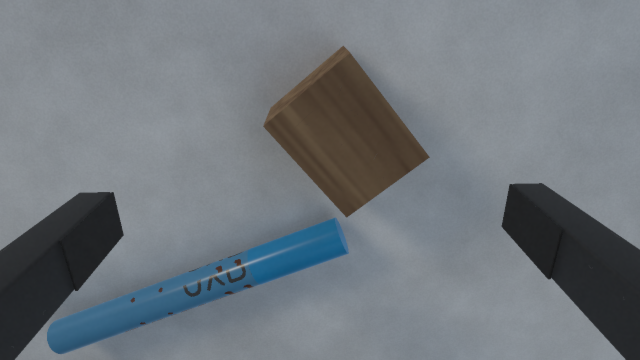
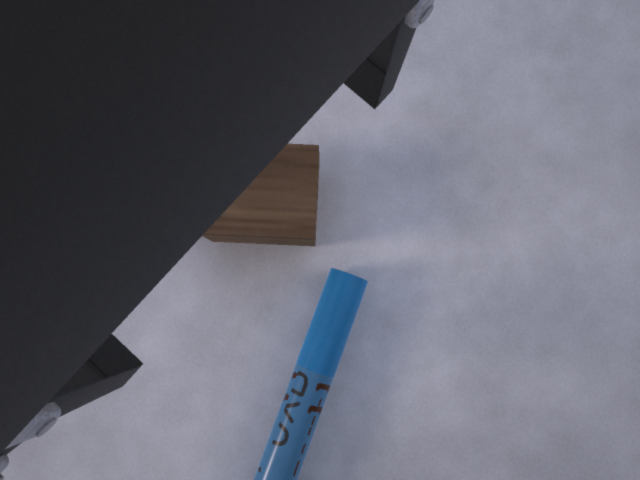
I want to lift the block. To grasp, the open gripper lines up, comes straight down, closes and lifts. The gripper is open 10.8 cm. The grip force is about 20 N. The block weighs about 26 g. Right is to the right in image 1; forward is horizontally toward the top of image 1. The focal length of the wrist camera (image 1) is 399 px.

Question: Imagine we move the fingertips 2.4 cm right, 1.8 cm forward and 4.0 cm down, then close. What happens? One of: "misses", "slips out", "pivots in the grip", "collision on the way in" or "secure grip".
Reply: secure grip

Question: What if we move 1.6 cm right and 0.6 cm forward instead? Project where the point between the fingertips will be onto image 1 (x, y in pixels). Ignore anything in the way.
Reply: [370, 188]

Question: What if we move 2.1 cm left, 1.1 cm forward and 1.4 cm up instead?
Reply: [225, 196]

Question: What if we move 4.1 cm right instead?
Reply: [457, 208]

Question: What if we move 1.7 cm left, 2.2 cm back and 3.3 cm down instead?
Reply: [267, 221]

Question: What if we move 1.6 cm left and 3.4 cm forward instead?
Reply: [247, 88]

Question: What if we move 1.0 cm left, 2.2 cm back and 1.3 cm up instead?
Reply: [278, 305]
